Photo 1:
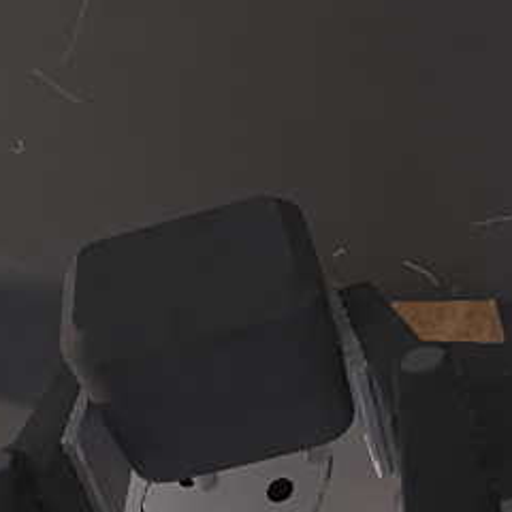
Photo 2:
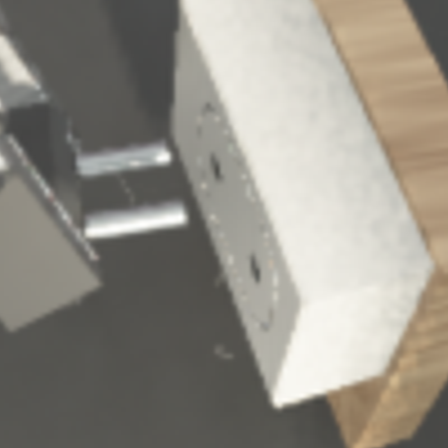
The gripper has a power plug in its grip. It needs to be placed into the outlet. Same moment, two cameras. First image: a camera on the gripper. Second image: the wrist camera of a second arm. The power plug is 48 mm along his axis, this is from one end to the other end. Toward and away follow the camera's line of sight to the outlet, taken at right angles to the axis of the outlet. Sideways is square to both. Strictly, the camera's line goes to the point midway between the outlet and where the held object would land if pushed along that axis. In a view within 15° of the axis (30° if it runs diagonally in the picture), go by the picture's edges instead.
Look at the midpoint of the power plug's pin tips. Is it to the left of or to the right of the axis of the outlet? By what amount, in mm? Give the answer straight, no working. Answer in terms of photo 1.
5.7 mm right
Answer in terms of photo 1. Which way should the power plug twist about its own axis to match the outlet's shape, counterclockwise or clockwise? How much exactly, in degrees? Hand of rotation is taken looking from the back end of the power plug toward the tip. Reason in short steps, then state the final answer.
Across its tip, its midline runs from (196, 484) to (331, 451)
Matched to the outlet, that would run from (202, 455) to (329, 481)
So it's rolled about 30° counterclockwise
Answer: 30° clockwise
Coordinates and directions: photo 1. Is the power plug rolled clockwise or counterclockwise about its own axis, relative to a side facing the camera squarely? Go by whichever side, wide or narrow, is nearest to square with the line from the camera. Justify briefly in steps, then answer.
Across its tip, its midline runs from (196, 484) to (331, 451)
Square to the camera, that would run from (198, 494) to (327, 442)
So it's rolled about 10° clockwise
Answer: clockwise
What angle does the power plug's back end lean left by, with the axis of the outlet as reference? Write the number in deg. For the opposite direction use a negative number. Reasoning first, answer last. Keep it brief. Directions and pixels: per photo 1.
Tip at (263, 469)
30 mm back along its center line: (216, 354)
If it were straight, that would be at (185, 360)
The difference has a component of 27.6 px right
At about 7.12 px/mm, that's 27.6 / 7.12 = 3.9 mm
Its back end leans asin(3.9 / 30) = 7° that way, so its tip points left
Answer: -7
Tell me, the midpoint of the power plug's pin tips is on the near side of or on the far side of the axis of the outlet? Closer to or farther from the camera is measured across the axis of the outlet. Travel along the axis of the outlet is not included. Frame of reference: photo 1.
near side
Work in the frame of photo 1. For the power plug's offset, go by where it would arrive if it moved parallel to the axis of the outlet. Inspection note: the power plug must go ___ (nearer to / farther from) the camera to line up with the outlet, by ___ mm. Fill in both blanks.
Farther from, 7.1 mm
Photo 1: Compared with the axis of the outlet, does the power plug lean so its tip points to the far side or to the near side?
far side
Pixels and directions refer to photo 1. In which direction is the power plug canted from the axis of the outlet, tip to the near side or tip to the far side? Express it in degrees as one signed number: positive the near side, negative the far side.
-5
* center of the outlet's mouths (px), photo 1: (233, 483)
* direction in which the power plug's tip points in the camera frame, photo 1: [0.26, 0.81, 0.52]
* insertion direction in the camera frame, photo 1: [0.40, 0.77, 0.49]
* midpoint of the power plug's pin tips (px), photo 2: (176, 181)
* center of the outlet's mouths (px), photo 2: (235, 217)
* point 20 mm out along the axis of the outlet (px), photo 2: (115, 250)
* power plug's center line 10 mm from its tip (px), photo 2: (115, 191)
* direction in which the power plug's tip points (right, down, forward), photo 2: [0.99, -0.16, -0.03]
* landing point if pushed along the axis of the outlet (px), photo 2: (216, 170)
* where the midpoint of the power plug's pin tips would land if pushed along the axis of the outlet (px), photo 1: (278, 488)
